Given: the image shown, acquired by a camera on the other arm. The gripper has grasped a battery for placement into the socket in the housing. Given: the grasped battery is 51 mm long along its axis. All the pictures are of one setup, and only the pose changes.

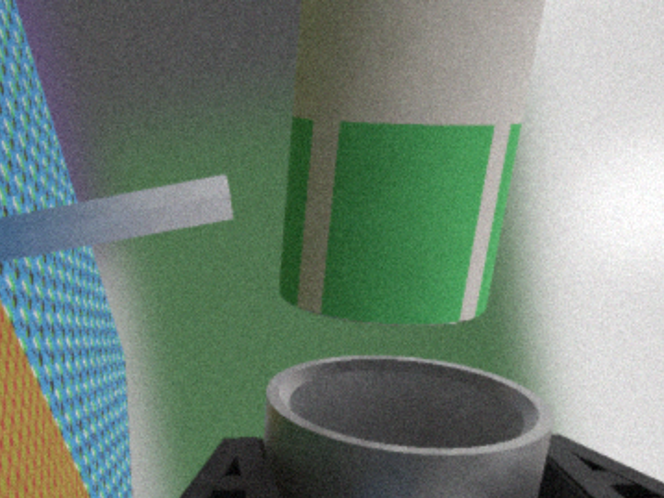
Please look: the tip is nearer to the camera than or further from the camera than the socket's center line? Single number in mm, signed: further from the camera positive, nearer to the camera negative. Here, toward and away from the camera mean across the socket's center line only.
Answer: 12.2
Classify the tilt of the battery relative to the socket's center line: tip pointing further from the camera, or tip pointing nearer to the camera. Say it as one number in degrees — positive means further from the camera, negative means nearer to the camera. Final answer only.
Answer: 1
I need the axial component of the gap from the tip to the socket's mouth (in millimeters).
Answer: 8.7 mm

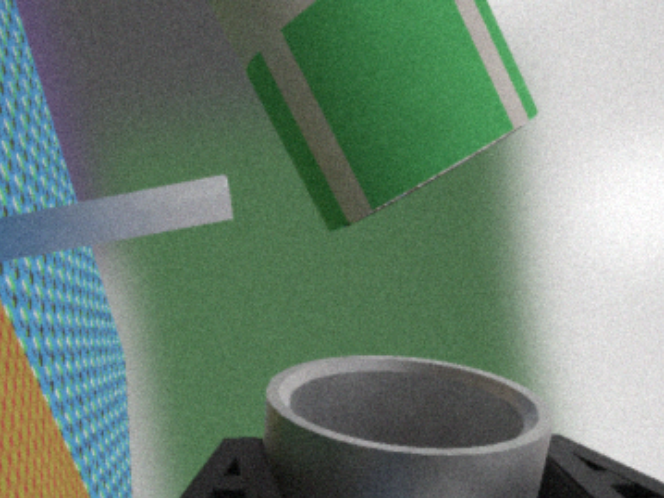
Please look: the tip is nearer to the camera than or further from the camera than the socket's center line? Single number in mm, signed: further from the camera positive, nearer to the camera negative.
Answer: 11.5
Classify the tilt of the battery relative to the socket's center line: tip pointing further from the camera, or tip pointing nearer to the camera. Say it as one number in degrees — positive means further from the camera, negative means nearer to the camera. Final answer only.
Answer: -2
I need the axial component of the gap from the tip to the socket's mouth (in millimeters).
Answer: 23.8 mm

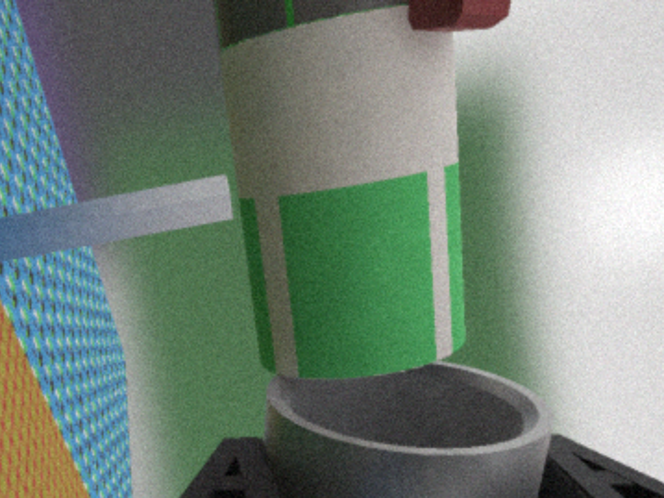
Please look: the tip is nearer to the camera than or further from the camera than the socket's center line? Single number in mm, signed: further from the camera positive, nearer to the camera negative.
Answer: 9.9
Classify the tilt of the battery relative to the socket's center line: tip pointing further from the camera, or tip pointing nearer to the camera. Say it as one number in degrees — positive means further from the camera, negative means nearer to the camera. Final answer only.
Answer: -1
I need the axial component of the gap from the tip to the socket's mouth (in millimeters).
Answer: 2.3 mm

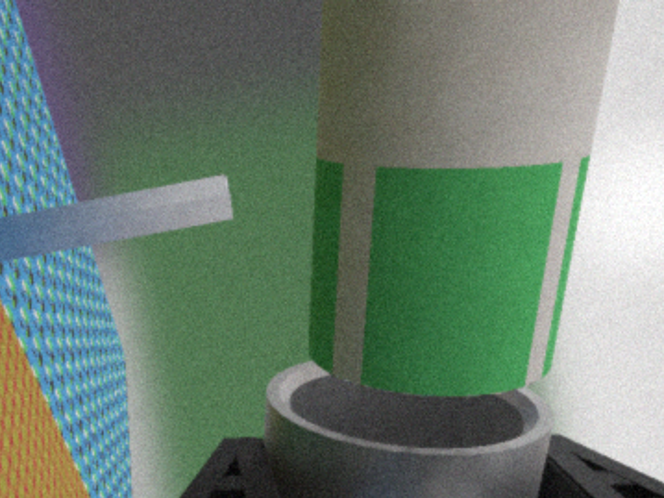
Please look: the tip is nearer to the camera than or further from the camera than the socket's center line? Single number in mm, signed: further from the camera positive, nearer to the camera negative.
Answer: -2.1
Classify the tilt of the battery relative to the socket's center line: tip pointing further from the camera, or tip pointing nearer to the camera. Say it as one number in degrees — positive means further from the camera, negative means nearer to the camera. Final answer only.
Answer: 2
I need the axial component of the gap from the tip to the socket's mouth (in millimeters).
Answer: 6.0 mm

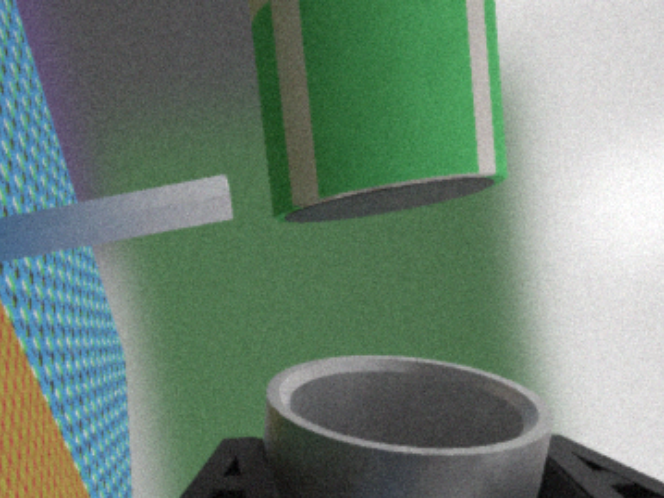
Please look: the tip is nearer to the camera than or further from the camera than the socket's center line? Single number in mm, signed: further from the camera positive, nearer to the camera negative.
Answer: 5.7
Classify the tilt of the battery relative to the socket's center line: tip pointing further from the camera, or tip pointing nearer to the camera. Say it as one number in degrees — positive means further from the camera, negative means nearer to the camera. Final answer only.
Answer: -13
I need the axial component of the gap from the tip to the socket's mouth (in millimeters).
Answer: 21.4 mm

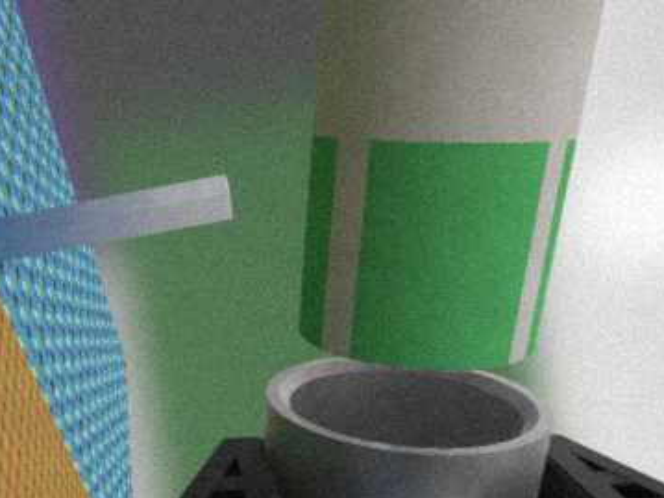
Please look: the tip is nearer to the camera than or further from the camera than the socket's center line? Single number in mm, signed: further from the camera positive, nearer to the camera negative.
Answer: 0.0
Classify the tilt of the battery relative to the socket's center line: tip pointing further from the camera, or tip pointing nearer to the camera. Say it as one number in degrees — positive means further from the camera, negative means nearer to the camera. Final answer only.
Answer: 0
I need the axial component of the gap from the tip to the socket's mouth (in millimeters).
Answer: 7.4 mm

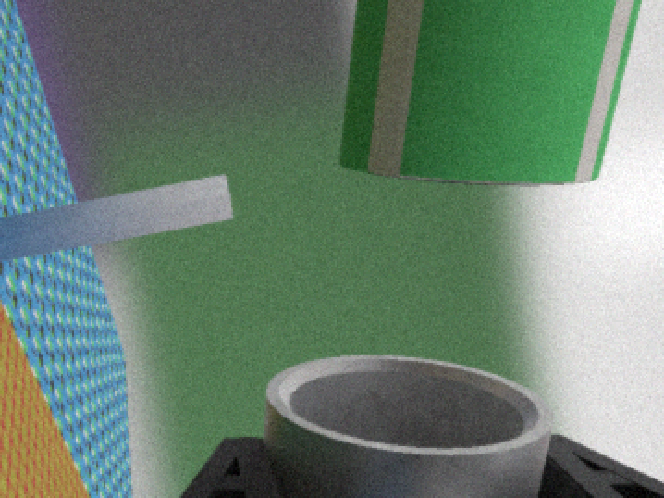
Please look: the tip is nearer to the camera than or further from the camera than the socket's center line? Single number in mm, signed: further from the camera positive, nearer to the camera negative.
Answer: 1.6
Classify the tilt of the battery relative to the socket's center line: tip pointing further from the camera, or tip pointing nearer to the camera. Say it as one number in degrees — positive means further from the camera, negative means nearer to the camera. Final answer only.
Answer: 0
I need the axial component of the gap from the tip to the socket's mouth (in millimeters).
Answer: 25.4 mm

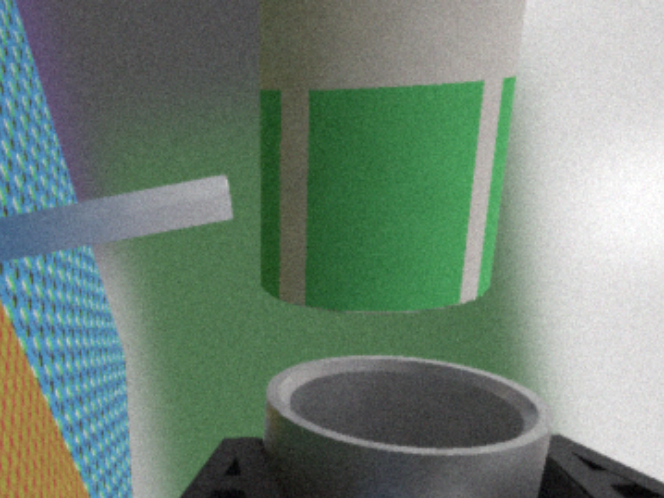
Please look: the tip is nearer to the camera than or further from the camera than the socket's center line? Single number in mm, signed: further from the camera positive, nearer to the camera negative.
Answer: 3.4
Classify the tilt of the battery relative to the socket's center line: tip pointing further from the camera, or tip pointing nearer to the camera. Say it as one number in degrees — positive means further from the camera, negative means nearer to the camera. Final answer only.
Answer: 3
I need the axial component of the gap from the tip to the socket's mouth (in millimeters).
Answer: 12.6 mm
